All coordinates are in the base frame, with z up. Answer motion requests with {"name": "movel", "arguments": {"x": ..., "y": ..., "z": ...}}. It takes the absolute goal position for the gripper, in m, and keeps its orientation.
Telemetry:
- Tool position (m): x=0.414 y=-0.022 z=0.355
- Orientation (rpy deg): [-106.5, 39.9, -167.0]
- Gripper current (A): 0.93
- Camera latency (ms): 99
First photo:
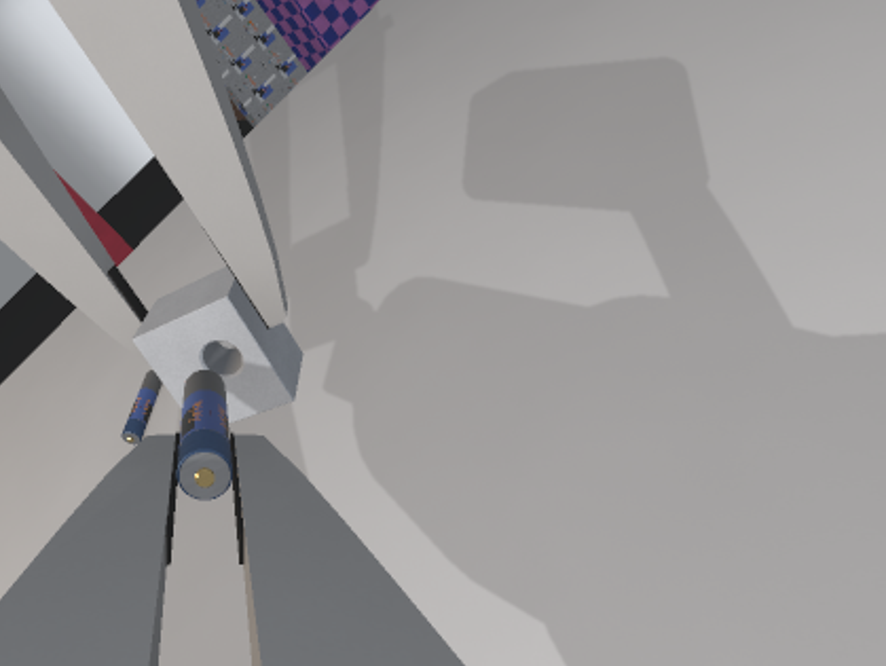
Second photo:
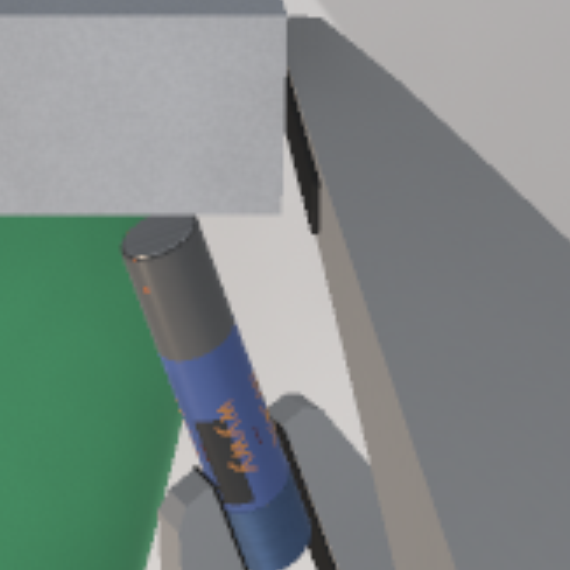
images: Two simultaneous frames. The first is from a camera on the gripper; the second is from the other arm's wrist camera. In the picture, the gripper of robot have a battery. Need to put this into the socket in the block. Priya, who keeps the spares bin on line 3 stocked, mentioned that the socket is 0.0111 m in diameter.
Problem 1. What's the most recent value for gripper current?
0.93 A

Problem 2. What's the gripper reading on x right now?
0.414
